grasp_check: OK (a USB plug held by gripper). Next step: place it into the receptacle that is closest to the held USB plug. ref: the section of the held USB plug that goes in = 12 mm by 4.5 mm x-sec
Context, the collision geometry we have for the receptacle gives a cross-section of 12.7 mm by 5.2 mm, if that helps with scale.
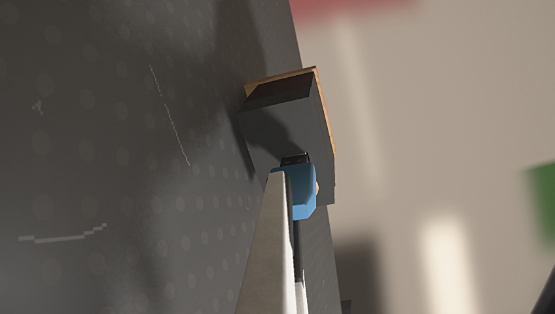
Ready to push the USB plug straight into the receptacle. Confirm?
No. Turn the USB plug 2° counterclockwise, as seen from its back end. Then guide it straight in.
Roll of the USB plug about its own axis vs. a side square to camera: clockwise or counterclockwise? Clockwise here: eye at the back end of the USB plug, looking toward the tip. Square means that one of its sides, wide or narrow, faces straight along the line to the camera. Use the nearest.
Counterclockwise
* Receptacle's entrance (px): (295, 159)
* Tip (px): (295, 159)
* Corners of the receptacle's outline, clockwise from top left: (280, 157), (307, 152), (310, 161), (283, 166)
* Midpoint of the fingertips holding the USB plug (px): (284, 198)
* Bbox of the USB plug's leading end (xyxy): [281, 153, 308, 166]
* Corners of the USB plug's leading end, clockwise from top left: (281, 157), (306, 153), (308, 162), (283, 166)
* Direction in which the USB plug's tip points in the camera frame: [0.11, -0.46, 0.88]
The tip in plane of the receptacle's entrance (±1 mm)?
Yes
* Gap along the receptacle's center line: 0.4 mm
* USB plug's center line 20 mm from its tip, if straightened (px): (290, 182)
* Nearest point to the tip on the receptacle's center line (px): (295, 159)
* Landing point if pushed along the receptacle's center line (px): (295, 159)
